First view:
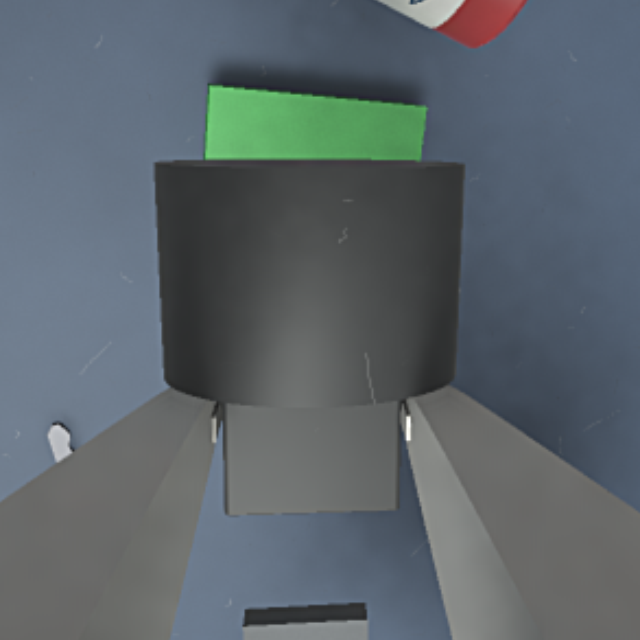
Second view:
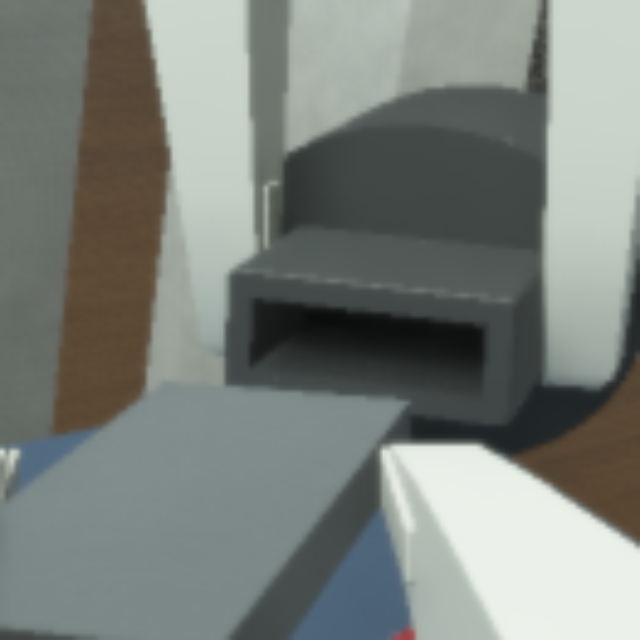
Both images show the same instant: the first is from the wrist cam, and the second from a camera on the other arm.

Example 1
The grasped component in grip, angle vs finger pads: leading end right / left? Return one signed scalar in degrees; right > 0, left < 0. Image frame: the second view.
0.0

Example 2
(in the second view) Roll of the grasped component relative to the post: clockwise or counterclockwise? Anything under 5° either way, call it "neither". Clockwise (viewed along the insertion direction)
neither

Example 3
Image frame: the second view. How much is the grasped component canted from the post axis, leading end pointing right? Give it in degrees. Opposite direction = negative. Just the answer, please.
-2.3

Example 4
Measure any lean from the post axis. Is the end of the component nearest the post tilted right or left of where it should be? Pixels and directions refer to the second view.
left

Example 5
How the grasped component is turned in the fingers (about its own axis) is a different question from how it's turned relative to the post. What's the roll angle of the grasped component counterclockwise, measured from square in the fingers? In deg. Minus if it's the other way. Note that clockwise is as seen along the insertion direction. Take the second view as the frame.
2.3

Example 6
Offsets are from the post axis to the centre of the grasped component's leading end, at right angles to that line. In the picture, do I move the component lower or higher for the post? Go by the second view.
Move it lower in the picture.

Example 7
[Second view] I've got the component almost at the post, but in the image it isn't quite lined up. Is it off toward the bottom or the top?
top

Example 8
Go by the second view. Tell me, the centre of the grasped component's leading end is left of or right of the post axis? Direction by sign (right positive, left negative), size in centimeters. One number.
0.21

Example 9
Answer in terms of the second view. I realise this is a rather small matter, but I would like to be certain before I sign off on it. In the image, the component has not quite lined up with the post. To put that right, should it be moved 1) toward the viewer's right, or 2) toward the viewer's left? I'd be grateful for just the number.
2
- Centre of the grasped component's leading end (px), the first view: (311, 497)
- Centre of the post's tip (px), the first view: (305, 614)
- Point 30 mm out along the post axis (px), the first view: (298, 458)
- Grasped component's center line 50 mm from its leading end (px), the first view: (311, 216)
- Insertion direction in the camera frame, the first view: [0.03, 0.99, 0.16]
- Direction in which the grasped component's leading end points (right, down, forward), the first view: [-0.01, 0.98, 0.18]
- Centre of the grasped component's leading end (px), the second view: (365, 347)
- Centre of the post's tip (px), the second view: (284, 422)
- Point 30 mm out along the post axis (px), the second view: (360, 344)
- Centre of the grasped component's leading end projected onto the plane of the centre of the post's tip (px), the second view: (307, 409)
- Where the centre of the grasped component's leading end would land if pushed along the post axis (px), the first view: (316, 617)

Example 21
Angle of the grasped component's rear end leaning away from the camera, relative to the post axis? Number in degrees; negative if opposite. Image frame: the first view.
-1.2

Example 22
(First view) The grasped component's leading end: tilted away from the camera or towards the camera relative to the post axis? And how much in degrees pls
Away, 1.2°

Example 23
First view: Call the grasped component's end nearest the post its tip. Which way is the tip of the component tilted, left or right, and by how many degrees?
Left, 2.2 degrees

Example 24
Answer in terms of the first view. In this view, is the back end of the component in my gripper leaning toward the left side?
No
